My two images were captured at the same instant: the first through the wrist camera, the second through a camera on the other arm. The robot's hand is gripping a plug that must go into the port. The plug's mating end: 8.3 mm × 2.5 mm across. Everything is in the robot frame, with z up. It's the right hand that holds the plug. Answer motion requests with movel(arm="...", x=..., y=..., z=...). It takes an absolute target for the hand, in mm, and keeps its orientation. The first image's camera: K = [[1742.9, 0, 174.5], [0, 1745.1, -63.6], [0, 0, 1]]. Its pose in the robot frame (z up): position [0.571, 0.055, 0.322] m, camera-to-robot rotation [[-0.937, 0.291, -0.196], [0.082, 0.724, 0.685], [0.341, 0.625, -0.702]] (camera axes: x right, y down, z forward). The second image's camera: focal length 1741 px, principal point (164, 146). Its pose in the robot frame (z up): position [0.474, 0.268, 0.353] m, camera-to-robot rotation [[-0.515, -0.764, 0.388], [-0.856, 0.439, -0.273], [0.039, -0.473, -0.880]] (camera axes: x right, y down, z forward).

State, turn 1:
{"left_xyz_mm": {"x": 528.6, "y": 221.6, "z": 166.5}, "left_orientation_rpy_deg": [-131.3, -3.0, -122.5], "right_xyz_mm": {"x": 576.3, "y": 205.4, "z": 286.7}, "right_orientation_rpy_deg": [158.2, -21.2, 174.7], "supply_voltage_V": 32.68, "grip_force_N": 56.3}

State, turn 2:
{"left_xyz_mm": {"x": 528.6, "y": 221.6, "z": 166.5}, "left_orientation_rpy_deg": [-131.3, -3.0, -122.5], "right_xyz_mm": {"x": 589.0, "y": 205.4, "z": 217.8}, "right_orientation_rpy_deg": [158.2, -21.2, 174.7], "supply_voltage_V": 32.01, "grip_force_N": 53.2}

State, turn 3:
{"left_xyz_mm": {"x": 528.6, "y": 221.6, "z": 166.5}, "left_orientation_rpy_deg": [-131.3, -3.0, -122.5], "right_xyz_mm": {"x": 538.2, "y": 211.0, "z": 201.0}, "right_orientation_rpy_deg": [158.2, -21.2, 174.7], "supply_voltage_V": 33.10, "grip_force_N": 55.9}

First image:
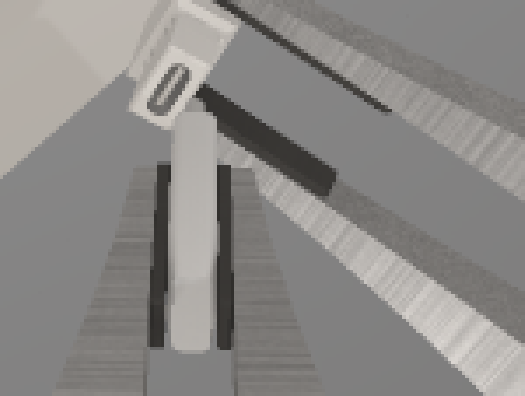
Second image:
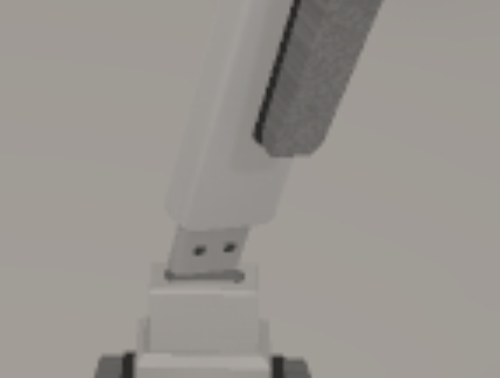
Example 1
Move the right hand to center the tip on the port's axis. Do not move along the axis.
movel(arm="right", x=541.3, y=208.6, z=198.5)
